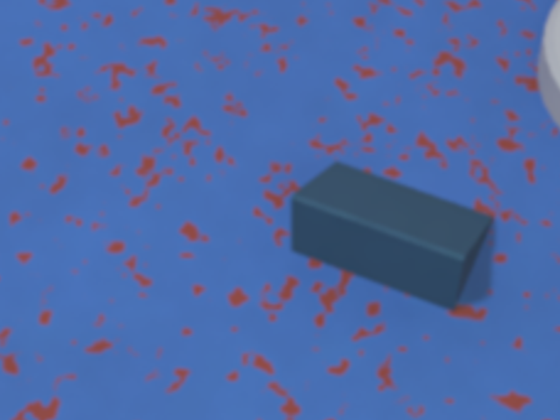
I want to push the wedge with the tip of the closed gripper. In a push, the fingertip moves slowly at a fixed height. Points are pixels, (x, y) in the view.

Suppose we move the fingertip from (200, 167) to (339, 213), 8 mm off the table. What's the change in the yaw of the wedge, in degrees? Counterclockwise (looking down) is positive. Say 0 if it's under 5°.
0
